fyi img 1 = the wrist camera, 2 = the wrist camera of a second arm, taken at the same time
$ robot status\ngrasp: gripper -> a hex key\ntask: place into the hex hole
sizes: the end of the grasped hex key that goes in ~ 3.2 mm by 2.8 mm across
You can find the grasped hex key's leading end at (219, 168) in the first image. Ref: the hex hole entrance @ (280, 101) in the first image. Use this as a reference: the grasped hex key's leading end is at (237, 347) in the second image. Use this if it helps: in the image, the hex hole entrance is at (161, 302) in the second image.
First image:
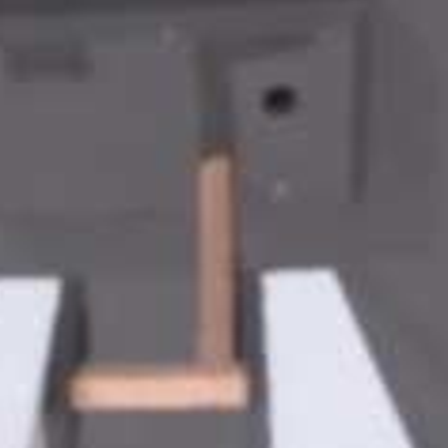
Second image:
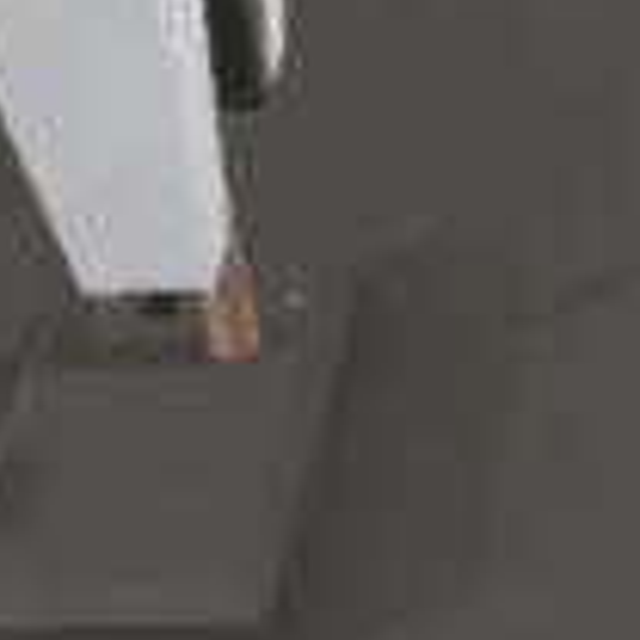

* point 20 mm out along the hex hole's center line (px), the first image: (308, 225)
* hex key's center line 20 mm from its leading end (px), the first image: (221, 298)
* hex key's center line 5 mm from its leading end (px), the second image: (225, 294)
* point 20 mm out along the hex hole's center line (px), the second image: (113, 71)
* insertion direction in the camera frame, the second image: [0.04, 0.85, 0.53]
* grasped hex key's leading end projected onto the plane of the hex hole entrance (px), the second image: (237, 350)
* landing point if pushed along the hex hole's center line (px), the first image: (219, 167)
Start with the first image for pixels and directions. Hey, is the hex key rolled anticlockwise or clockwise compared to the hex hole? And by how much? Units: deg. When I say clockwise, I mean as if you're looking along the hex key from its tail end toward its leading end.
Hard to tell from this view: somewhere between 16 degrees clockwise and 15 degrees anticlockwise. I'd look again from closer, or from another side.
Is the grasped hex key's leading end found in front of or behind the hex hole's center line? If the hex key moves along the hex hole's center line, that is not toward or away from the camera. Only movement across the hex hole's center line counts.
behind
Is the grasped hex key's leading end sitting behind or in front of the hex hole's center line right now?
behind
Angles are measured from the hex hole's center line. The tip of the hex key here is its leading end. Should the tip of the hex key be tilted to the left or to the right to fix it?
The tip should be tilted to the left.
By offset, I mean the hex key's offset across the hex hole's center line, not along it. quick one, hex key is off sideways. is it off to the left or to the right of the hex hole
to the left
